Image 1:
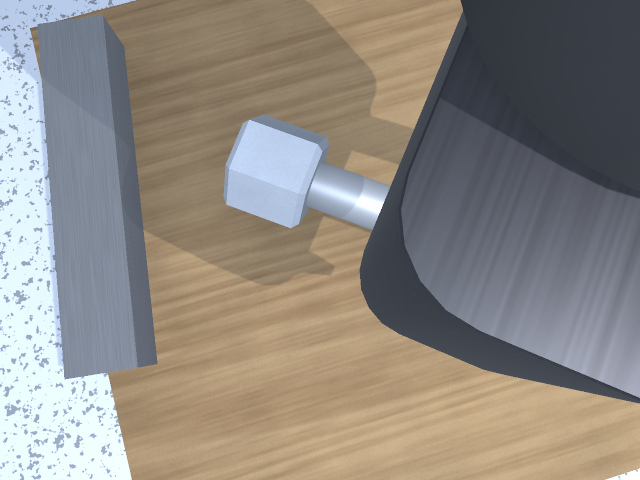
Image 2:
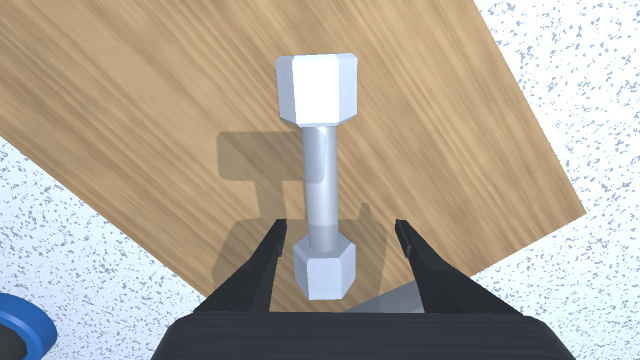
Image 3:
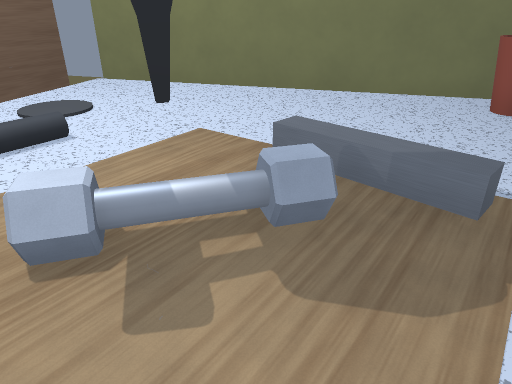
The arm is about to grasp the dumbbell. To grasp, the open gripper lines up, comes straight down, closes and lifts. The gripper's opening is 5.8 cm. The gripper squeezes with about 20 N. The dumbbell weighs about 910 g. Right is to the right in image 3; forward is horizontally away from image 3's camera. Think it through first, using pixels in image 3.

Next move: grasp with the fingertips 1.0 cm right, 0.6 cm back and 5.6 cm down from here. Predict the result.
Open fingertips: (181, 167) and (189, 207)
Their height above the table: 2.9 cm
Way in: clear.
The fingers overlap it by 0.5 cm from their tips.
They meet a corner or a slope.
That's too steep for friction to hold.
Answer: It slips out of the fingers as they lift.
